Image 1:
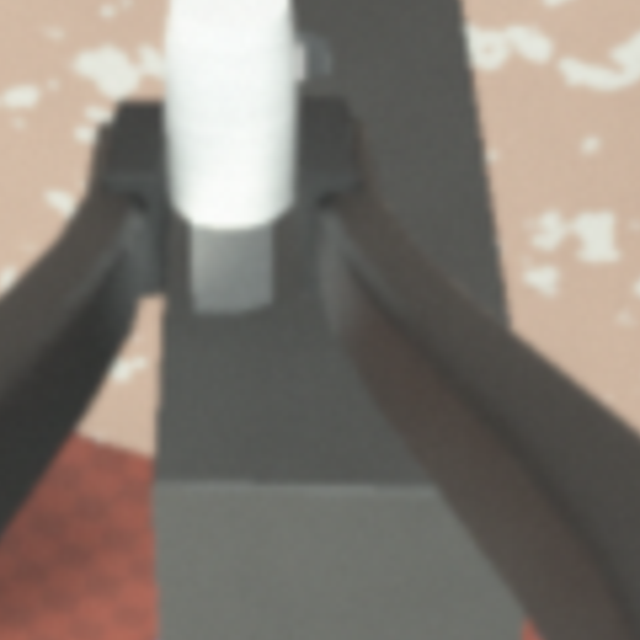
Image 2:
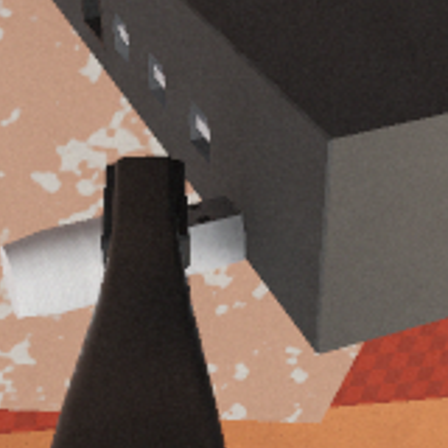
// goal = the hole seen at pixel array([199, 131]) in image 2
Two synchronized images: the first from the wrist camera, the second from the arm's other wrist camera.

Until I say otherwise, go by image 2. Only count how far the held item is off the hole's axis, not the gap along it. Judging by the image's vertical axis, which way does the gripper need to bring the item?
Up

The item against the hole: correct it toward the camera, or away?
away

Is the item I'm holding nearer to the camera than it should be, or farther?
It's nearer than it should be.

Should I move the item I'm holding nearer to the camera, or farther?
I should move it farther.
